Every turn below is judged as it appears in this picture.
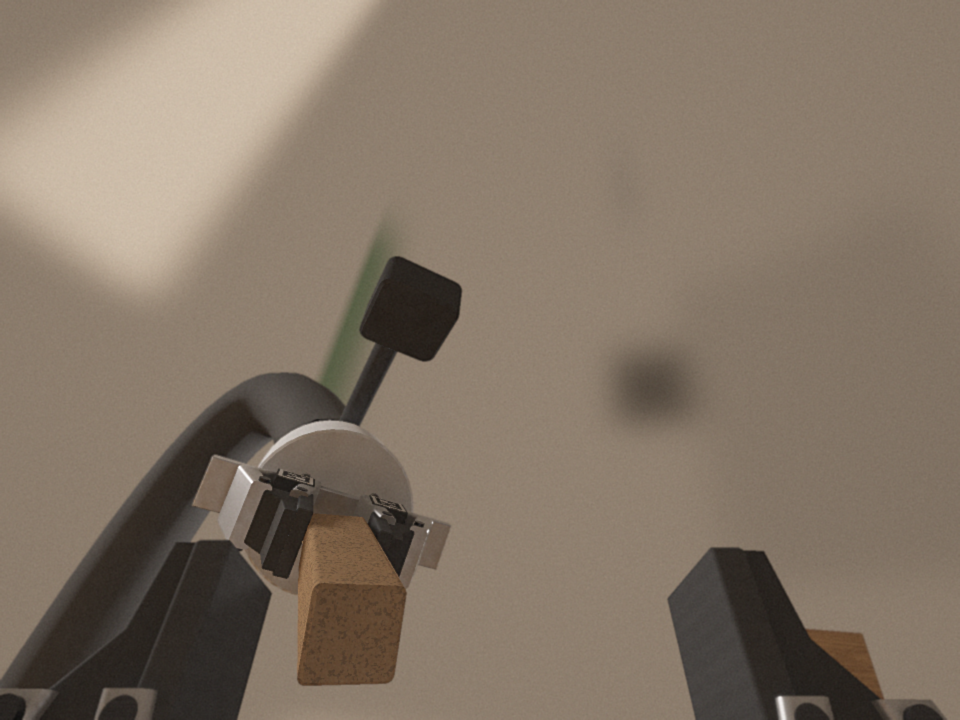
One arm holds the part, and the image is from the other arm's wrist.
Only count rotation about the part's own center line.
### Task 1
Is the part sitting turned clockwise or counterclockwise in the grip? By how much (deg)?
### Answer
10.7° counterclockwise
